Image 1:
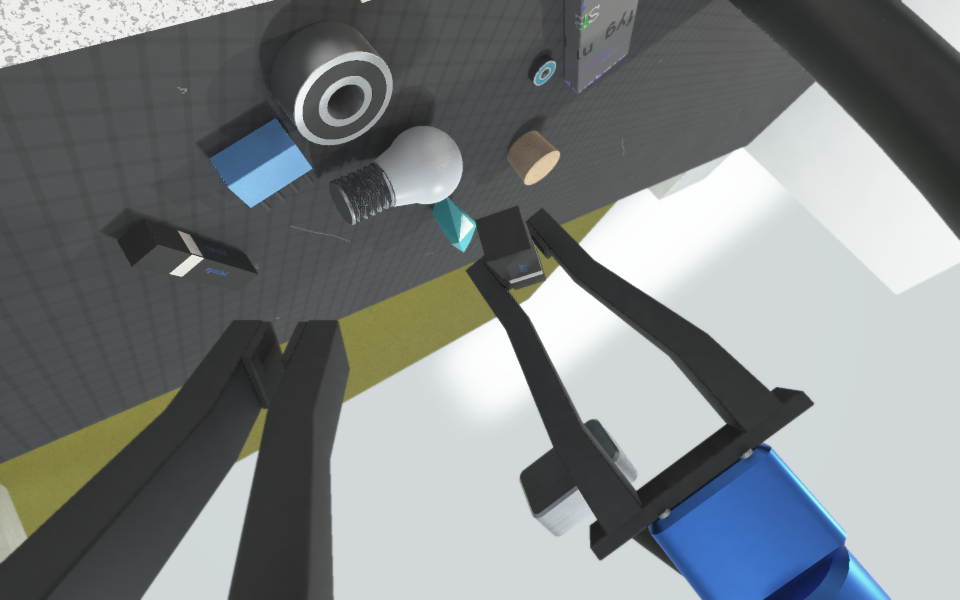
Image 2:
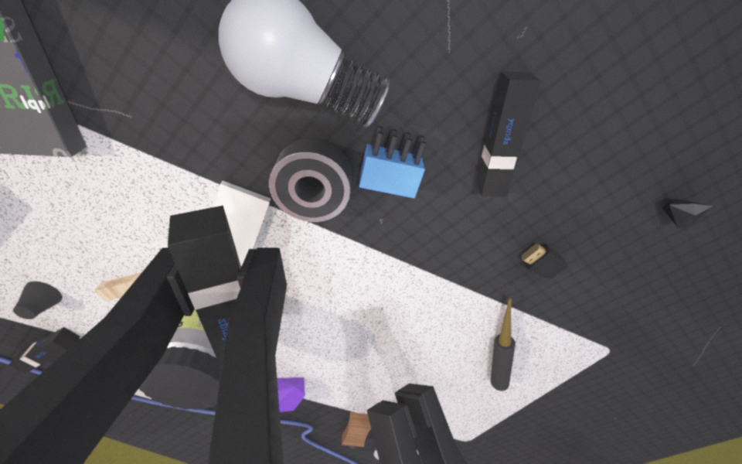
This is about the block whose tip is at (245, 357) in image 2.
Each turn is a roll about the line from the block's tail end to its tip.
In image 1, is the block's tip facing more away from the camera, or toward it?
Toward
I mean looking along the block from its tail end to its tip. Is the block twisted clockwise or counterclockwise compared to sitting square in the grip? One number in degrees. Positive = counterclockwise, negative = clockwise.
22
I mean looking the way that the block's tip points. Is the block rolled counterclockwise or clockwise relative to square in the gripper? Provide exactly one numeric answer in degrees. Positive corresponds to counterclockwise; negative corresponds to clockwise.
22
